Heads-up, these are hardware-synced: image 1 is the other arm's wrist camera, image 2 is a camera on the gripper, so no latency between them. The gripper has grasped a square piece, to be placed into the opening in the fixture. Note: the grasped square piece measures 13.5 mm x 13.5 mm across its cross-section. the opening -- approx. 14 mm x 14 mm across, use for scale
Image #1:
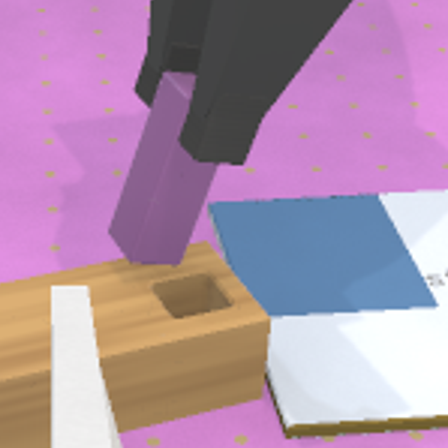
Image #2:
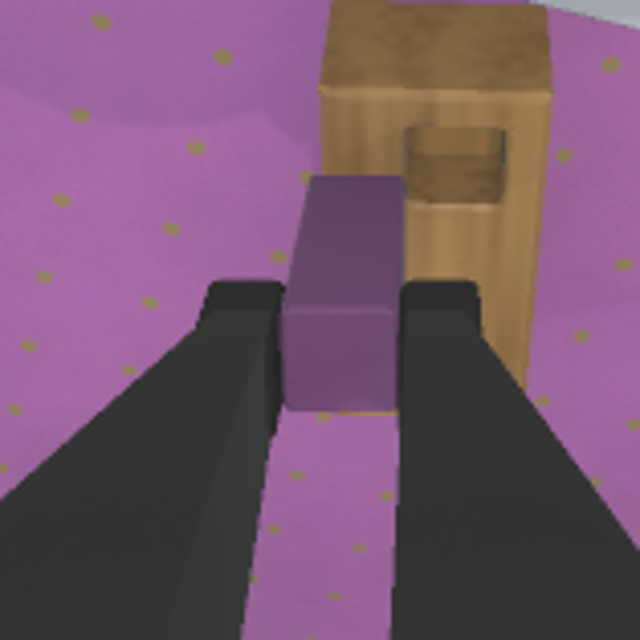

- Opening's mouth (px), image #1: x=190, y=293
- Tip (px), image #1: x=143, y=249
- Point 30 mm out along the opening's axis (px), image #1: x=198, y=174
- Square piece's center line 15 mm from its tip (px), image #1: x=164, y=191
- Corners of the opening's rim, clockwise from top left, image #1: x=148, y=282, x=206, y=269, x=234, y=304, x=174, y=317
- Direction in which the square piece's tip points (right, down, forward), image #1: [-0.27, 0.83, 0.49]
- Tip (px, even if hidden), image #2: x=357, y=217
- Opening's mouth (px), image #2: x=454, y=169
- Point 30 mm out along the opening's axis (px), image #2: x=452, y=322
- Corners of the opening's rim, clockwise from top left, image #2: x=405, y=128, x=506, y=131, x=501, y=208, x=404, y=205
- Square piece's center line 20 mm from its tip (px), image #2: x=349, y=282
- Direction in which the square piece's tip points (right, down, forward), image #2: [0.00, -0.36, 0.93]
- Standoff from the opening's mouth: 4.4 mm
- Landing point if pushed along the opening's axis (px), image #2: x=359, y=197
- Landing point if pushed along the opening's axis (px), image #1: x=142, y=265
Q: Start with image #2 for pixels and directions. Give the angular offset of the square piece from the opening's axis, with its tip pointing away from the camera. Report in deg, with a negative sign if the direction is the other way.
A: 17
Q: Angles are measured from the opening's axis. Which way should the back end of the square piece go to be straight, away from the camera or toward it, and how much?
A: Away from the camera, 17 degrees.
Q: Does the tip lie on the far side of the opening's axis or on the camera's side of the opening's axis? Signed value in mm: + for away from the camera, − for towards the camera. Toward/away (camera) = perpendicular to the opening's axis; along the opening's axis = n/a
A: 6.2
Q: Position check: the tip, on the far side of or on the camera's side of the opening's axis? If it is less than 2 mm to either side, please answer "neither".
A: Far side
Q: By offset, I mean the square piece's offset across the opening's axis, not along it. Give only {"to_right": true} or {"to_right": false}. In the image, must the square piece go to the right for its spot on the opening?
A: {"to_right": true}
